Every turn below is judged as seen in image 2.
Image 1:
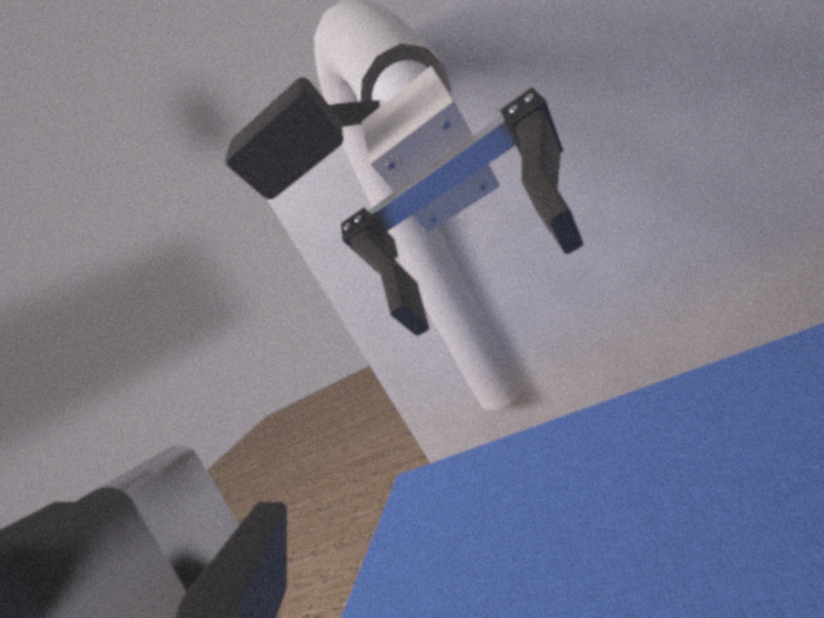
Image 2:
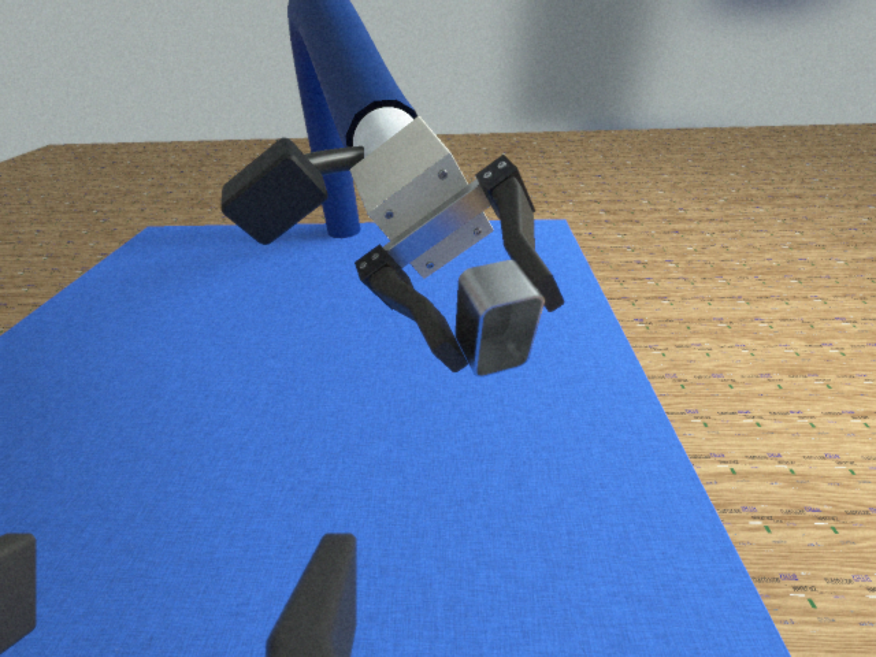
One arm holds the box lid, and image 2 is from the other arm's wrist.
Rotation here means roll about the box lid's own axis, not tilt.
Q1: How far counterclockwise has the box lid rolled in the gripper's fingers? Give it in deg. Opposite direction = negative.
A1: -31

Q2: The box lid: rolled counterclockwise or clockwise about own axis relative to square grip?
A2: clockwise
